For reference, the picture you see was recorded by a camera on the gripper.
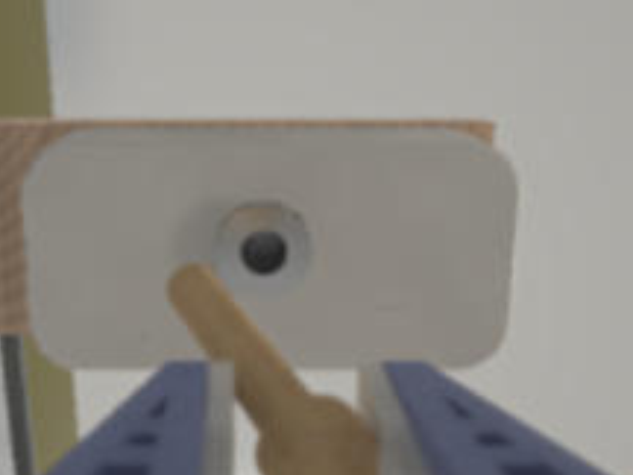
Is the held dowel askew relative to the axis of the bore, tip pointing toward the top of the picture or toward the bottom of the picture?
Up
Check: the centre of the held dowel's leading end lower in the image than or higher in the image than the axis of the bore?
Higher
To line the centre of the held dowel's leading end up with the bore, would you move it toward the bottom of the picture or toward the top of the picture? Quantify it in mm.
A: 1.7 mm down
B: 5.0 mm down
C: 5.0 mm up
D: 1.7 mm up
A
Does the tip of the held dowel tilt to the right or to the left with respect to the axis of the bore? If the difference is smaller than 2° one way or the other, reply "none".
Left
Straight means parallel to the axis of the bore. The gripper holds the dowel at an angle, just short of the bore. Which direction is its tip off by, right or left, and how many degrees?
Left, 19 degrees
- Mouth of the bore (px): [264, 252]
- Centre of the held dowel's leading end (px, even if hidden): [189, 284]
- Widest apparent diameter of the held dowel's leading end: 38 px
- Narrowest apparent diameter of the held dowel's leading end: 33 px
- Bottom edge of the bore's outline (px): [263, 275]
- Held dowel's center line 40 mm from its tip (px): [315, 453]
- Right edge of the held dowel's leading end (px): [207, 282]
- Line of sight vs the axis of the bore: 13°
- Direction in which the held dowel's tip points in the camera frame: [-0.32, -0.39, 0.87]
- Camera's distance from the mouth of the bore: 14.6 cm
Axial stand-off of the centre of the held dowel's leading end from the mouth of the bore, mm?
Can't tell exactly from nearly end-on: probably 13 to 29 mm. A look from the side would settle it.
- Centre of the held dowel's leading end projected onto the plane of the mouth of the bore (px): [196, 241]
